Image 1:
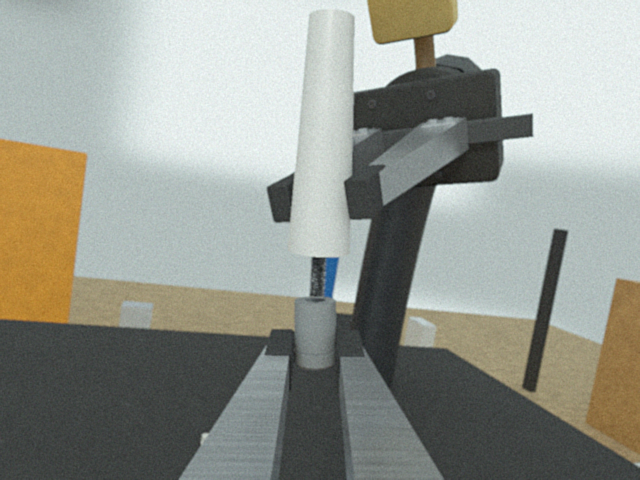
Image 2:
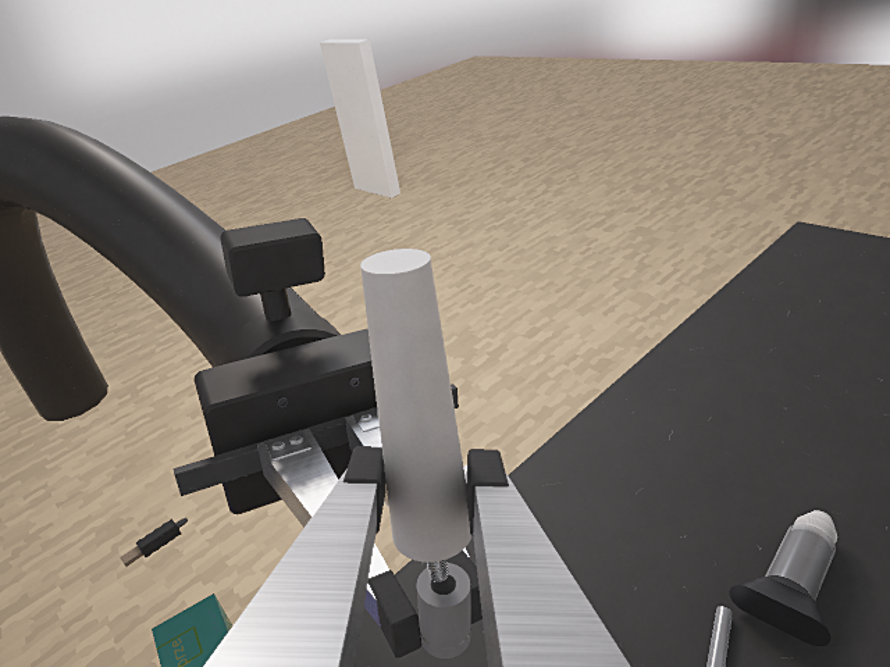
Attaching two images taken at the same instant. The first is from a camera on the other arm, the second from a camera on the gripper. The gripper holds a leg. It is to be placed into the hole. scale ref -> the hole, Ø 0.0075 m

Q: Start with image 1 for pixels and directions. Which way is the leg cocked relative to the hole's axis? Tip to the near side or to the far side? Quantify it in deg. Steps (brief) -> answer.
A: If it were straight, the leg would be seen about 79° from end-on
It's seen about 74° from end-on
Its tail end leans 79 - 74 = 5° to the near side, so its tip points to the far side
Answer: Far side, 5°

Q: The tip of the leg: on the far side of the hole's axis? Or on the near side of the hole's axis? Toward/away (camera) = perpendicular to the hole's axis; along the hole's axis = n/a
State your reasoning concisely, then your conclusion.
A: Image 1: tip at (316, 296), hole at (315, 300)
Image 2: tip at (438, 574), hole at (443, 584)
Let g be the gap along the axis, d the offset away from image 1's camera, and s the offset to the right in image 1
s ≈ 0.4 mm
In image 1 it looks 1.4 mm out along the axis: 0.98 g + 0.2 d = 1.4
In image 2 it looks 2.6 mm out along the axis: 0.63 g - 0.71 d - 0.32 s = 2.6
Solving: g = 1.9 mm, d = -2.2 mm
Answer: Near side

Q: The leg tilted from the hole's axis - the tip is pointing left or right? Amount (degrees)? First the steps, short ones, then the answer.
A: Tip at (316, 296)
50 mm back along its center line: (324, 159)
If it were straight, that would be at (318, 160)
The difference has a component of 5.6 px right
At about 2.79 px/mm, that's 5.6 / 2.79 = 2.0 mm
Its tail end leans asin(2.0 / 50) = 2° that way, so its tip points left
Answer: Left, 2°
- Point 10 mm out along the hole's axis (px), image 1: (315, 273)
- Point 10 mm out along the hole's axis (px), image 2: (442, 560)
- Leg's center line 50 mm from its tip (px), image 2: (419, 435)
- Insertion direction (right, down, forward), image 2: [0.03, 0.87, 0.50]
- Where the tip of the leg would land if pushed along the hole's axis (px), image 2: (438, 579)
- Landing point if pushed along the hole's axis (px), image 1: (316, 301)

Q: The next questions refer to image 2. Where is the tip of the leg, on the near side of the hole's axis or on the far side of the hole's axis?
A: Far side

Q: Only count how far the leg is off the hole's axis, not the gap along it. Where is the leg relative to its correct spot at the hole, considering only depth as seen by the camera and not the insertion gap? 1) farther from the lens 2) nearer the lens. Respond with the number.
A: 1
